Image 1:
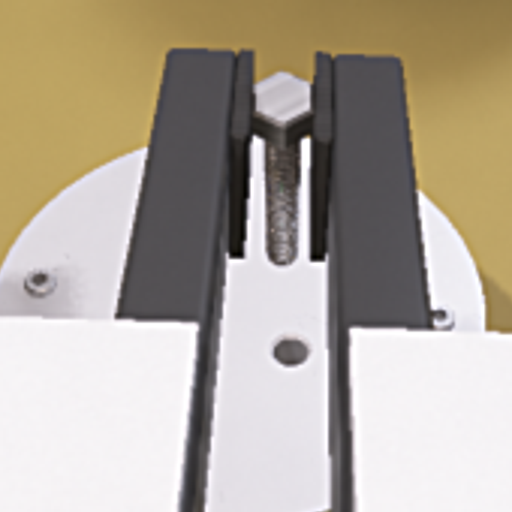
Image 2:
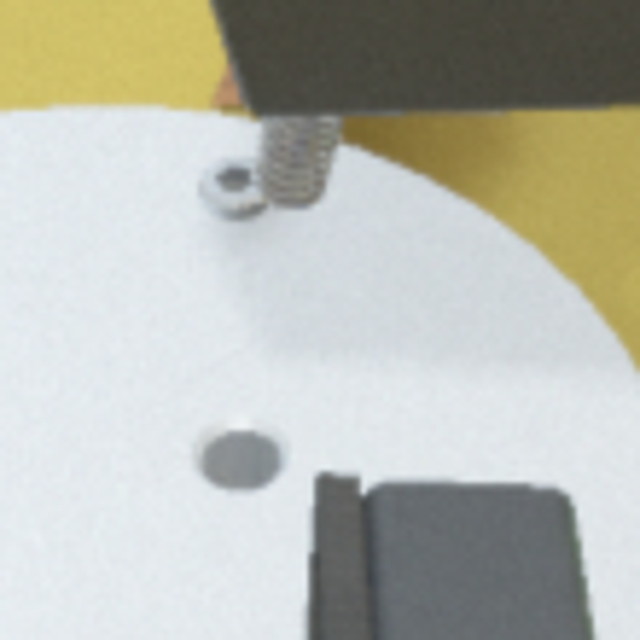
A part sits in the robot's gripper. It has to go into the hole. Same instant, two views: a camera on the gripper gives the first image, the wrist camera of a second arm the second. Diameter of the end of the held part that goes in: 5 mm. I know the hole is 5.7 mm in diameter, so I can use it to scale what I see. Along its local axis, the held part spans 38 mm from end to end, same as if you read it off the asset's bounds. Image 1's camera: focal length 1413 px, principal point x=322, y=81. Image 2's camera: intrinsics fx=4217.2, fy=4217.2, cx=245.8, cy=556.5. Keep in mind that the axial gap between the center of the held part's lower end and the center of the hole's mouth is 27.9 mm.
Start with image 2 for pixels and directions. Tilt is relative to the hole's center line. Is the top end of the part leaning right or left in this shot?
Right.
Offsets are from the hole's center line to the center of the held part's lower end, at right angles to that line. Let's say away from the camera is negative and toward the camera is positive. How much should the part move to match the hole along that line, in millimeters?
-2.3 mm
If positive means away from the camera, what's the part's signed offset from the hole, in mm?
-2.3 mm
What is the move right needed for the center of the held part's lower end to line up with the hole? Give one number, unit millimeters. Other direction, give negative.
-3.6
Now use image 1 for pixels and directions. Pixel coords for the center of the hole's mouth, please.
x=290, y=349
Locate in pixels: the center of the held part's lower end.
x=282, y=253
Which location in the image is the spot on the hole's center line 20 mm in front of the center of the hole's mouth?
x=291, y=267
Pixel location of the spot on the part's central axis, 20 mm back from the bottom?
x=282, y=177
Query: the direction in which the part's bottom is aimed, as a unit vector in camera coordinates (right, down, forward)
[-0.02, 0.61, 0.79]
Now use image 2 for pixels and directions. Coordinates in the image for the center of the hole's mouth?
x=241, y=454
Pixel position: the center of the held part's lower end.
x=287, y=185
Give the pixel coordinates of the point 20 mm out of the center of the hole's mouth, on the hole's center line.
x=232, y=248
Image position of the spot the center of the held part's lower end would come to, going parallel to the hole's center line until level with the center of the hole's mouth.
x=295, y=478
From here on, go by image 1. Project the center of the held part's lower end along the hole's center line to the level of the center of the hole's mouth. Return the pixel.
x=282, y=370
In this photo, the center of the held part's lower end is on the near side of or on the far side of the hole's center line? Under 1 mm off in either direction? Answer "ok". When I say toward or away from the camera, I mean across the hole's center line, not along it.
near side
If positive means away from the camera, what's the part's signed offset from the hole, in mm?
-4.1 mm
